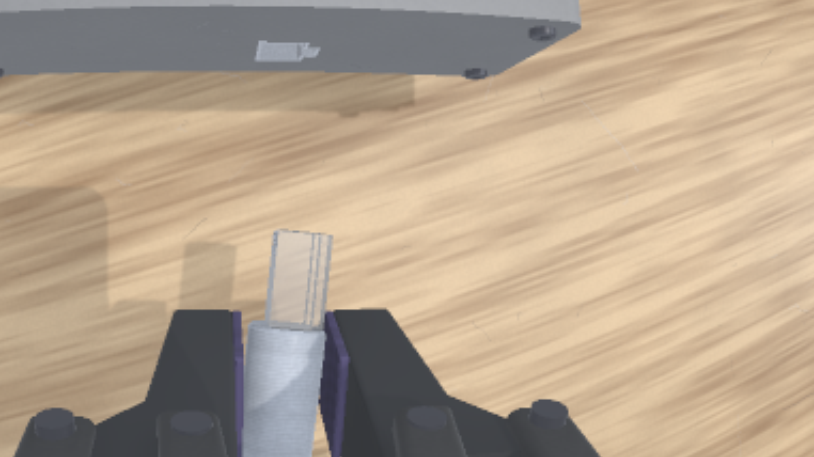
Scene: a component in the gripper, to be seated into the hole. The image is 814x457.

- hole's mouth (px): x=281, y=51
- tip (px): x=296, y=231
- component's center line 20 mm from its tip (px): x=283, y=356
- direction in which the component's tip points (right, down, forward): [0.10, -0.99, 0.02]
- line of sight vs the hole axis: 77 deg
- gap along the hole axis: 30 mm
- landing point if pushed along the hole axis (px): x=295, y=46
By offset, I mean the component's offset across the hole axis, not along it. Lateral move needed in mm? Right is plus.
-2 mm
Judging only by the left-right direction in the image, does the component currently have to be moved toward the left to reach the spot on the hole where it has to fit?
Yes
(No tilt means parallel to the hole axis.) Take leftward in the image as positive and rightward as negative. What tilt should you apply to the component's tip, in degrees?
6°
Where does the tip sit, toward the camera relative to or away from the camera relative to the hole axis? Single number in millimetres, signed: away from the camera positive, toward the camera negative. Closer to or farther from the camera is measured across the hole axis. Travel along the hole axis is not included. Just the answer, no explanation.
-4
